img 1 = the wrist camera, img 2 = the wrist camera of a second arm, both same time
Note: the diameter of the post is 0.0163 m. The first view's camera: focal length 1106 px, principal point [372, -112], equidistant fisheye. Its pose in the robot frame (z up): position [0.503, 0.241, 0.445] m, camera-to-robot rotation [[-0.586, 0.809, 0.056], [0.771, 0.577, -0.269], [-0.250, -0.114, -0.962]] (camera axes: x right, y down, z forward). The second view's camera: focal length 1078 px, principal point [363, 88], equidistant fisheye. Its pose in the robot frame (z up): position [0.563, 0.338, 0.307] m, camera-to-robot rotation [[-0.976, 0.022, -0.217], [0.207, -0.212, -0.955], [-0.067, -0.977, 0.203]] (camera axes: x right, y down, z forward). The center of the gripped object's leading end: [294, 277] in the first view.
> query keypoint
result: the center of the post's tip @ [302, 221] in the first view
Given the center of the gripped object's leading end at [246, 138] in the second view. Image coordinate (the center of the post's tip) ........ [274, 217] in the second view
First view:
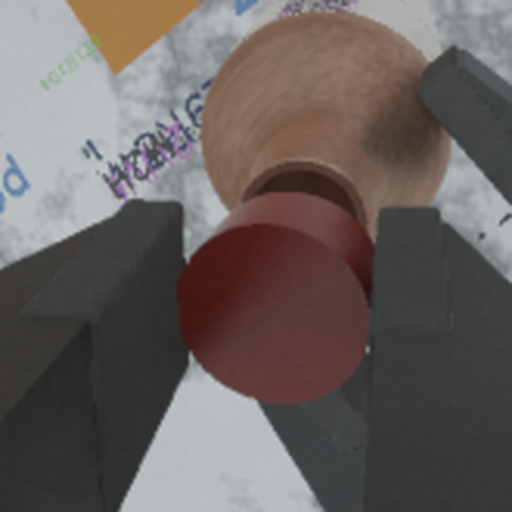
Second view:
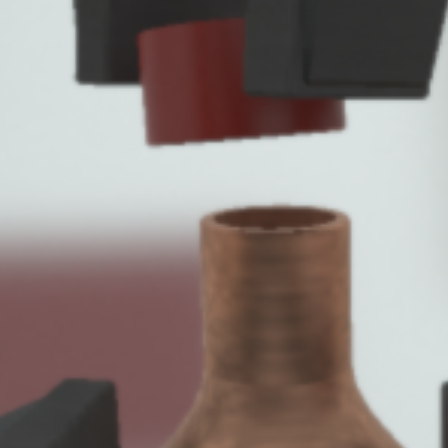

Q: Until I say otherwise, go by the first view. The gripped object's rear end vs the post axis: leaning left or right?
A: left
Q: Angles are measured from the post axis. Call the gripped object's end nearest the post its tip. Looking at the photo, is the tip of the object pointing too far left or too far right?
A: It's pointing too far right.
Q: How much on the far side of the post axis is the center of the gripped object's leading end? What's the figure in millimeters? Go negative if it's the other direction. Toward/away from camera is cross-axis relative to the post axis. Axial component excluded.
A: 3.6
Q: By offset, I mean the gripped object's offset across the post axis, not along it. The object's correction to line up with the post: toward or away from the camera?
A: Toward
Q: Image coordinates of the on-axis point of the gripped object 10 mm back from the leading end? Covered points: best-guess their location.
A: [274, 311]
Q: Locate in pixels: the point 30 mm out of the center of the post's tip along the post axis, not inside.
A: [273, 326]
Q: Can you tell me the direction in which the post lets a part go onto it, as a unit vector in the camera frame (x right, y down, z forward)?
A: [0.03, -0.05, 1.00]
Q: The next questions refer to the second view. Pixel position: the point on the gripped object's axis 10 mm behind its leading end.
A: [239, 43]
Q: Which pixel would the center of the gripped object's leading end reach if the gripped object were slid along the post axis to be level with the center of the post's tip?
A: [248, 222]
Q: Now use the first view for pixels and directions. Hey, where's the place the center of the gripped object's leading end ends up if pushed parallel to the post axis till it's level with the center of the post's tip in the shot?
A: [301, 249]
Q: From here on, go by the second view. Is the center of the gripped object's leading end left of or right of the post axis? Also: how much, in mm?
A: left, 2.8 mm
